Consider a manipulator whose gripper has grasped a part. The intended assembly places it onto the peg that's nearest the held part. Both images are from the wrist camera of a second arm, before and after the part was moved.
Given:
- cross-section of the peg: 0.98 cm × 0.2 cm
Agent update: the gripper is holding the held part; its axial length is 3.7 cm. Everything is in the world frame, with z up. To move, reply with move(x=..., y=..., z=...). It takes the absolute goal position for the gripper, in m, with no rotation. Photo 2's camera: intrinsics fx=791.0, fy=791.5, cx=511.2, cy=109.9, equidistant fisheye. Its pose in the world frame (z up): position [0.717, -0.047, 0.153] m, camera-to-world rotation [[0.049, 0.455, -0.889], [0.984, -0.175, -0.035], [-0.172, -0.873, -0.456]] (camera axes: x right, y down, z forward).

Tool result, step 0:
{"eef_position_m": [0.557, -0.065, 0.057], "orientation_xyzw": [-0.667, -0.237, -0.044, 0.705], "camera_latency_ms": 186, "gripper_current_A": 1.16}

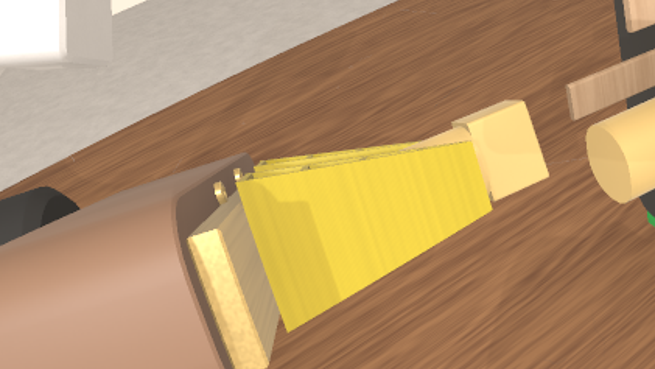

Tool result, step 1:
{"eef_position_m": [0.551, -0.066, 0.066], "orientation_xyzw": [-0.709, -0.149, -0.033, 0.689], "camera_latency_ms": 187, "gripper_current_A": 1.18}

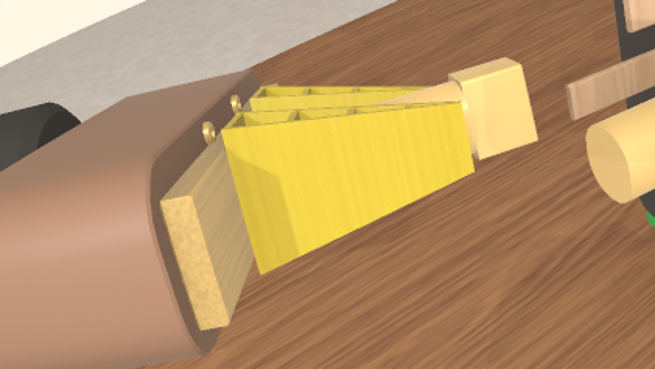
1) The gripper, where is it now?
[0.551, -0.066, 0.066]

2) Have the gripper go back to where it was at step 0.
move(x=0.557, y=-0.065, z=0.057)
